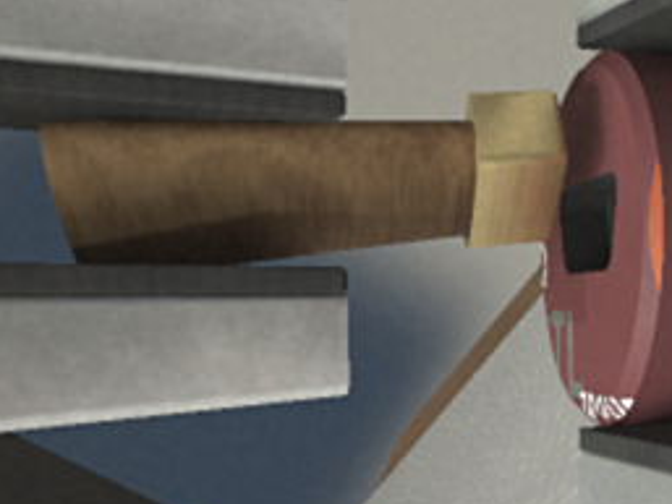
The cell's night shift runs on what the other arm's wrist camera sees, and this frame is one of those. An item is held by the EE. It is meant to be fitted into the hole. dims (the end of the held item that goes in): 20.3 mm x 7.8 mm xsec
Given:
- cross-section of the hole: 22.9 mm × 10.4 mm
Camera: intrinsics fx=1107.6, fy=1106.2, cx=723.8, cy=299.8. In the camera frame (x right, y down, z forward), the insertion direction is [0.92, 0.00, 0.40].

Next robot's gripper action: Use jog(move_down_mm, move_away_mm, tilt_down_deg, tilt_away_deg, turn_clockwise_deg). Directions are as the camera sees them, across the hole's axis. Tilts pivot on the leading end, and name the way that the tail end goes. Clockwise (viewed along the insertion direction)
jog(5.6, 0.7, -6, -1, 31)

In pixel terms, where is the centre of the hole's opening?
(585, 227)

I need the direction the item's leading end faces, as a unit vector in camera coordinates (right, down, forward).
[0.92, -0.11, 0.37]

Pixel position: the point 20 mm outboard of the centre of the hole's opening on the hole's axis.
(402, 222)

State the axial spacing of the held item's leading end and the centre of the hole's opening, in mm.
4.4 mm

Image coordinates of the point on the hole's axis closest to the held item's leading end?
(547, 226)

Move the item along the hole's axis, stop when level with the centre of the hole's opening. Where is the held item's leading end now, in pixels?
(588, 177)

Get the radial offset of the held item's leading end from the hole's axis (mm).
5.6 mm
